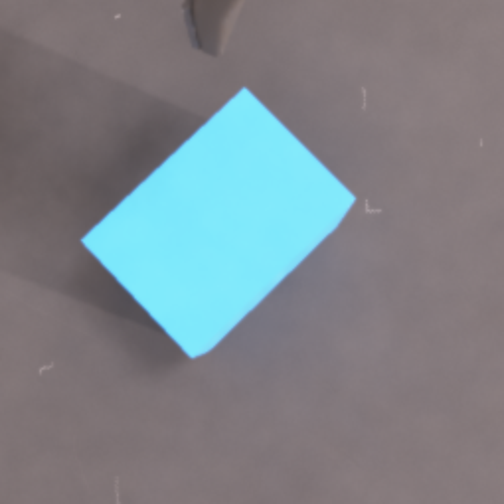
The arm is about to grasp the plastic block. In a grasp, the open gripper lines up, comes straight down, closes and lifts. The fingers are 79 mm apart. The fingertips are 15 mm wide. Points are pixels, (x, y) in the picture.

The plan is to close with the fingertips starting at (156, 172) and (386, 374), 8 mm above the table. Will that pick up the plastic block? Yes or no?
Yes
